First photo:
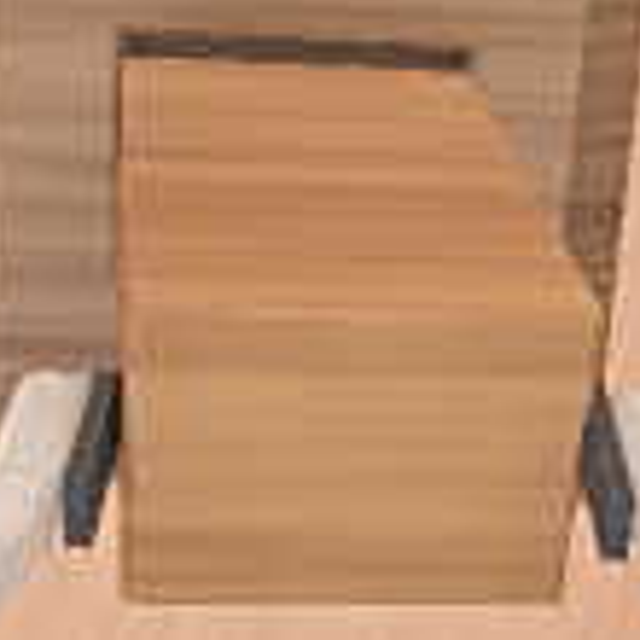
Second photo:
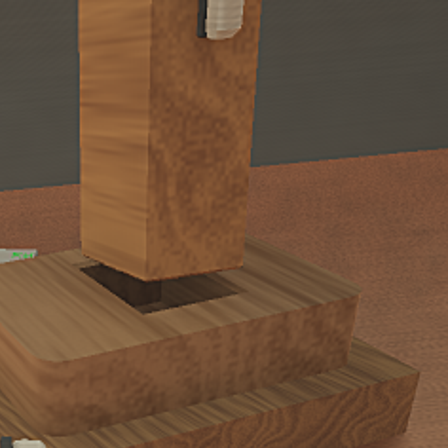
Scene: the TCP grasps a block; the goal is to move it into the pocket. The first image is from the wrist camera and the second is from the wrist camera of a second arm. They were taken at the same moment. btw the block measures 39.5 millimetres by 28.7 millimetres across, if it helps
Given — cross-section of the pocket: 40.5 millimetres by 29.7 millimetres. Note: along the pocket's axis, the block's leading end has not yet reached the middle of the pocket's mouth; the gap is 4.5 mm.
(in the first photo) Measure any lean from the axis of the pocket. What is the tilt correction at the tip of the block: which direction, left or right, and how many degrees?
Right, 7.5°
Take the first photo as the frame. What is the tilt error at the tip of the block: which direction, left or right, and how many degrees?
Left, 7.5°
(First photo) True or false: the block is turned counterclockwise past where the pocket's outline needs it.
False
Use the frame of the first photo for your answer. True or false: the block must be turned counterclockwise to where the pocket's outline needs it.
True
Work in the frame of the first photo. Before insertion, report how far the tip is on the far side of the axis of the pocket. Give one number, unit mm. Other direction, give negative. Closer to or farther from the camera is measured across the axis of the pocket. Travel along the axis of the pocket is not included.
0
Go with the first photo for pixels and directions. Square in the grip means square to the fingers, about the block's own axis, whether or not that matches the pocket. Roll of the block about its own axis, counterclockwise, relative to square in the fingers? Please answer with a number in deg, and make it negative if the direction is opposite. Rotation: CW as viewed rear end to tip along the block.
-3.3
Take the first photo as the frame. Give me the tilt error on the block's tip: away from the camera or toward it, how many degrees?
Toward the camera, 1.8°
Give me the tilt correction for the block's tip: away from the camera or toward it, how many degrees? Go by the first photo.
Away from the camera, 1.8°
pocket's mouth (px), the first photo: x=292, y=168
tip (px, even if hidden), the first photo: x=288, y=181
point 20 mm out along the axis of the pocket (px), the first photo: x=285, y=223
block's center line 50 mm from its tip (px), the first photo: x=333, y=367
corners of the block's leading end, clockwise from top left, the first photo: x=130, y=61, x=459, y=76, x=435, y=291, x=123, y=282
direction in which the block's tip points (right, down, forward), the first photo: [-0.12, -0.45, 0.88]
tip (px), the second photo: x=157, y=262
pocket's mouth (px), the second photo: x=155, y=277
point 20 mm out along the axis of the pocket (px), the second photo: x=159, y=207
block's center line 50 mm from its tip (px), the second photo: x=162, y=69
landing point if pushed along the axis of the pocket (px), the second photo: x=156, y=277
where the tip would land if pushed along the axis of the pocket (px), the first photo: x=290, y=169
